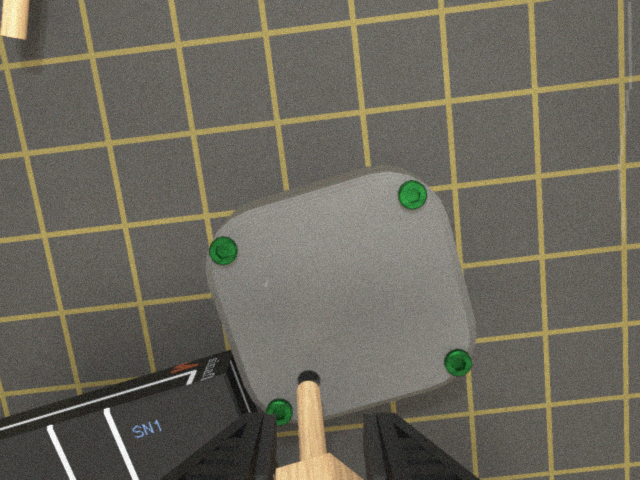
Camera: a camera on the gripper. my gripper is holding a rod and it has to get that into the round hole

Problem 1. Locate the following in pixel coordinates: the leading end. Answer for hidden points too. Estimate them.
(308,391)

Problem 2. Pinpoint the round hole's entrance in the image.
(308,381)

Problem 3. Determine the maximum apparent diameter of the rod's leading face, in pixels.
23 px

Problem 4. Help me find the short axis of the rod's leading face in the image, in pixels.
21 px

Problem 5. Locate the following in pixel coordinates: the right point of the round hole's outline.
(320,382)

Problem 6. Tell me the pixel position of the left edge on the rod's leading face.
(296,391)

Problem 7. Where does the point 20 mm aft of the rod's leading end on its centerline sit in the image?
(313,456)

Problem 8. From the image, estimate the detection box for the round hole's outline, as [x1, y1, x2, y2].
[297, 371, 320, 392]

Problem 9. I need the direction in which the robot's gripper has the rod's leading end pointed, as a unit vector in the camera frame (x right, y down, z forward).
[-0.06, -0.27, 0.96]

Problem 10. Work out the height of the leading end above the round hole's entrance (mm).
8.4 mm

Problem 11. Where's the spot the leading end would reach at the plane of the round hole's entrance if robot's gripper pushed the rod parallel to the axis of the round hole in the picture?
(309,371)

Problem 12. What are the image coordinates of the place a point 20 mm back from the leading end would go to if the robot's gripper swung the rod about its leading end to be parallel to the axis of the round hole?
(305,451)

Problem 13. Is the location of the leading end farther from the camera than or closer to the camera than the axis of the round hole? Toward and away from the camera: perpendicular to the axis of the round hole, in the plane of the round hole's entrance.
closer

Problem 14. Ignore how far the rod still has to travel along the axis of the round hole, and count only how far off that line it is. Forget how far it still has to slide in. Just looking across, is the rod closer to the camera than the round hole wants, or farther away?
closer

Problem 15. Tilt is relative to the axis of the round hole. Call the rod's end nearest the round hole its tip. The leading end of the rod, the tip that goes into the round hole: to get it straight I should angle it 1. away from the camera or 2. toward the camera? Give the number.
1

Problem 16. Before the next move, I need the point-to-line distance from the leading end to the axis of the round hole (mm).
2.2 mm
